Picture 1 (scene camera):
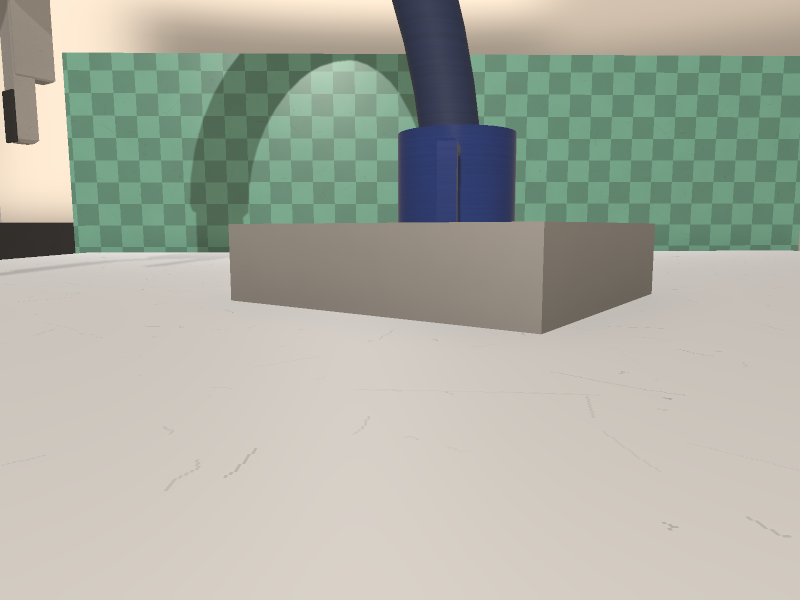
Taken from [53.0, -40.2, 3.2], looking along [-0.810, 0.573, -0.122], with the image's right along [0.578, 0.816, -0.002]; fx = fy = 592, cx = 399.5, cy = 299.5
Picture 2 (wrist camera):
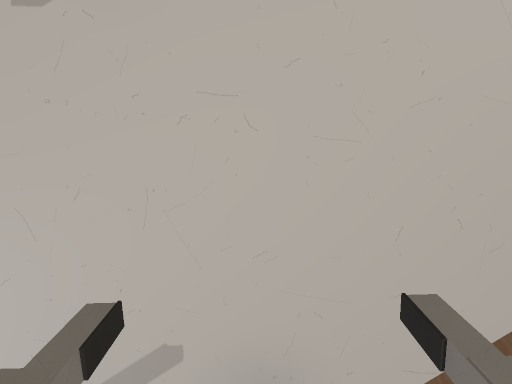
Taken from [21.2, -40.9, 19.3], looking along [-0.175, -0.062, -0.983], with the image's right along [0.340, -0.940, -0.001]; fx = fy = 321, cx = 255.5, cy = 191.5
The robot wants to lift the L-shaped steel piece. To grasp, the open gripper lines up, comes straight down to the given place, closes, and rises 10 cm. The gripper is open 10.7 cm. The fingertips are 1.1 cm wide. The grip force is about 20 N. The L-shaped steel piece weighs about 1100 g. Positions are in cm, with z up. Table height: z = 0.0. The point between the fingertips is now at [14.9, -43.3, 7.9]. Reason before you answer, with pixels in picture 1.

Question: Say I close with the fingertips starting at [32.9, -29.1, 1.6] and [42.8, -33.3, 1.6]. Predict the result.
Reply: Open fingertips: [334, 269] and [384, 303]
Their height above the table: 1.6 cm
Way in: a finger hits the L-shaped steel piece at [319, 224].
Answer: A finger hits the L-shaped steel piece on the way in.
